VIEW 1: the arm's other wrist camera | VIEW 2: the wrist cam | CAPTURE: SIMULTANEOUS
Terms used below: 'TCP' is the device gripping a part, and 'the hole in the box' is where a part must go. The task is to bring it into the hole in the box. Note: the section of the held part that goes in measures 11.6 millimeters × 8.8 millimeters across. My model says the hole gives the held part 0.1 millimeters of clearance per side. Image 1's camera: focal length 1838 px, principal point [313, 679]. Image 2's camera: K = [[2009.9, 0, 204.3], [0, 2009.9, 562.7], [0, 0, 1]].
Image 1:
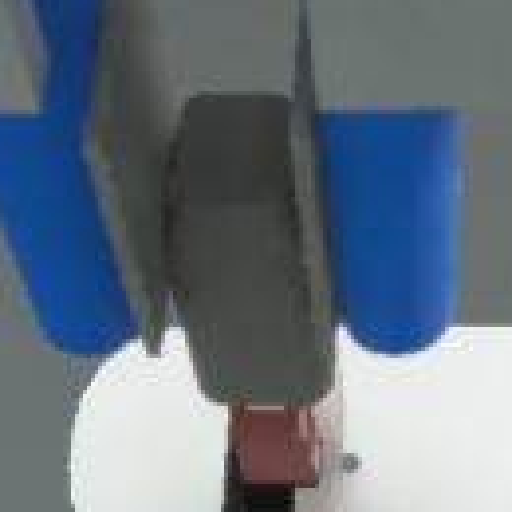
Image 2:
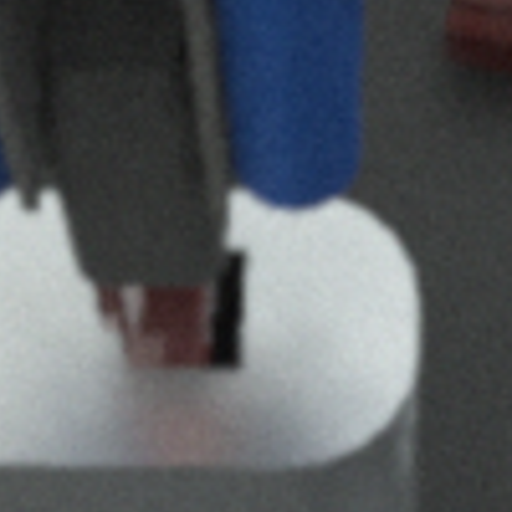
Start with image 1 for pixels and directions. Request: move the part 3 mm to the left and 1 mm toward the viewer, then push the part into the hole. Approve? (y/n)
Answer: Yes. It's already straight, so go ahead.

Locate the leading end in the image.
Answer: [284, 427]

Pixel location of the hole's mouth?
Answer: [260, 463]

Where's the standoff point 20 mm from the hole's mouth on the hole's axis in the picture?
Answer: [236, 348]

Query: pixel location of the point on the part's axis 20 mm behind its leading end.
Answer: [262, 306]

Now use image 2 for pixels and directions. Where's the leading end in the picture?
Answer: [172, 308]

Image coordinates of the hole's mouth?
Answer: [205, 308]

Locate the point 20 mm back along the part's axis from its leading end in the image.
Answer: [148, 177]

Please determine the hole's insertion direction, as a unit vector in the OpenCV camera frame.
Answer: [0.07, 0.37, 0.93]

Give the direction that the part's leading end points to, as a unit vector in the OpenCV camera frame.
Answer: [0.07, 0.37, 0.93]

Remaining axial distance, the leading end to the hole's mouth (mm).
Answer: 3 mm

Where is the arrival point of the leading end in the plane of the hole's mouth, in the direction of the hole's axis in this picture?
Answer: [175, 327]

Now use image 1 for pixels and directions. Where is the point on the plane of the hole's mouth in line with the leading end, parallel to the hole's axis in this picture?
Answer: [287, 445]
